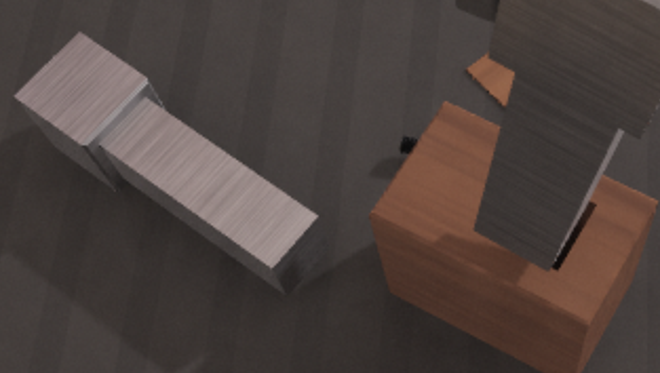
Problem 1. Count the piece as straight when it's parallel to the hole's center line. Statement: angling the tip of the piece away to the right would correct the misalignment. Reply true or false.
true

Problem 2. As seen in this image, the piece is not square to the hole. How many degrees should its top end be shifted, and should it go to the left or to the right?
8.0 degrees, to the left

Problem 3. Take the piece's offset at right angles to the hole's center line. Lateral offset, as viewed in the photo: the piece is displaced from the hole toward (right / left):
Left

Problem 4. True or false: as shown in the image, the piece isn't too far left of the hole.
False

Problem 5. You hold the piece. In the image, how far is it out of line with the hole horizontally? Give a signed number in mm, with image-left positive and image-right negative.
+2.6 mm

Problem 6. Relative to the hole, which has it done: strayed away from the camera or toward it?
toward

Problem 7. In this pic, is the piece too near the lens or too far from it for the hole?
Too near
